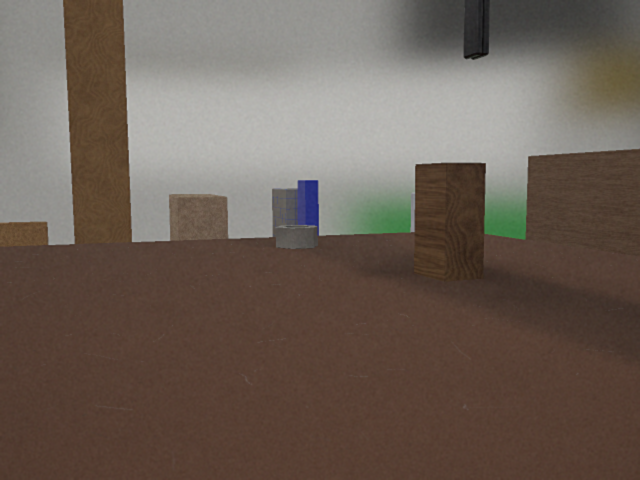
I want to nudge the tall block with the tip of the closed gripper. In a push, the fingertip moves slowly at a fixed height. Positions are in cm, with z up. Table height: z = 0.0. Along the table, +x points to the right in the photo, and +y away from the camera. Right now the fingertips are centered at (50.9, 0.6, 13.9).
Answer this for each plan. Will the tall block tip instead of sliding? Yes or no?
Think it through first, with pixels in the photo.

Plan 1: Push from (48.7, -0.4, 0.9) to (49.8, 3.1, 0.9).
Center of mass: (448, 220)
Path: (439, 274) to (445, 266)
The push is 0.9 cm up, and the edge of the base is 2.4 cm past the center of mass.
Tipping takes table friction over about 2.7, and most tables have less.
Answer: No
